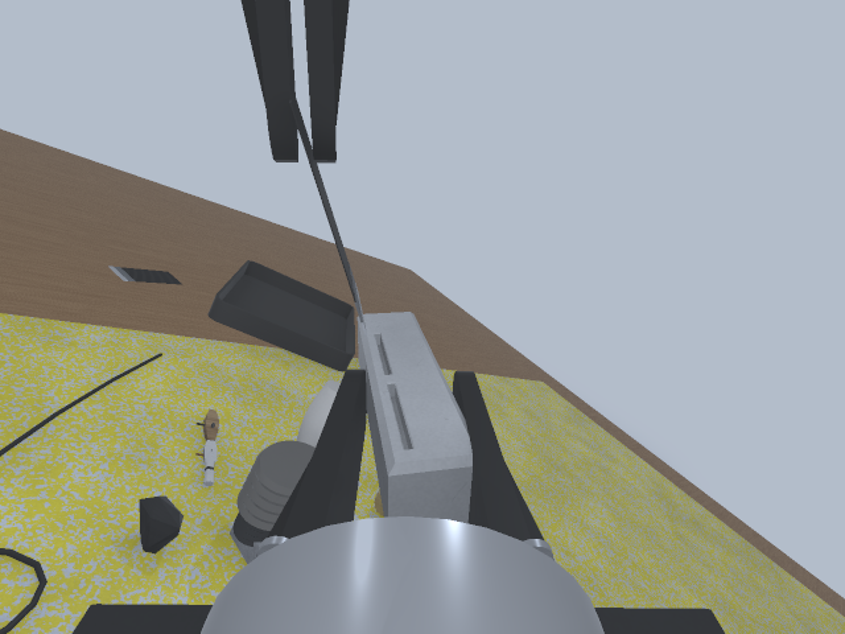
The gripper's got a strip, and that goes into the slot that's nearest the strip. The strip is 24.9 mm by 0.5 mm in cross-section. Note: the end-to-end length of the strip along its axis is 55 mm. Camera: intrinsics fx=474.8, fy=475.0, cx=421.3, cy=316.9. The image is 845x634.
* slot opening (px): (382, 351)
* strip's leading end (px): (361, 311)
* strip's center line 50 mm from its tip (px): (300, 121)
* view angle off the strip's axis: 61°
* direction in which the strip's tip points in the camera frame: [0.20, 0.82, 0.53]
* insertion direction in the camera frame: [-0.02, 0.92, 0.38]
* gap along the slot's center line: 12.1 mm
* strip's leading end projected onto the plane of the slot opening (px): (362, 351)
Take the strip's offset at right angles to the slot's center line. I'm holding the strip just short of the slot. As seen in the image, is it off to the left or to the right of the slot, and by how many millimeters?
To the left, 5.7 mm
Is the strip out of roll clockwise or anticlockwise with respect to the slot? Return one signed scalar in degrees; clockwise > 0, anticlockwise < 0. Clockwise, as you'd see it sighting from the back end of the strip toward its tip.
0
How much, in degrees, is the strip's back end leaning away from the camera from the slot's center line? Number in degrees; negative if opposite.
-9
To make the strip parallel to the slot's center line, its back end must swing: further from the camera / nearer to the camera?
further
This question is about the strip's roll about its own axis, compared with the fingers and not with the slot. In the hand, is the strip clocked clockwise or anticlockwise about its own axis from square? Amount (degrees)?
anticlockwise, 1°
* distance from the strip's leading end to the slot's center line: 5.7 mm
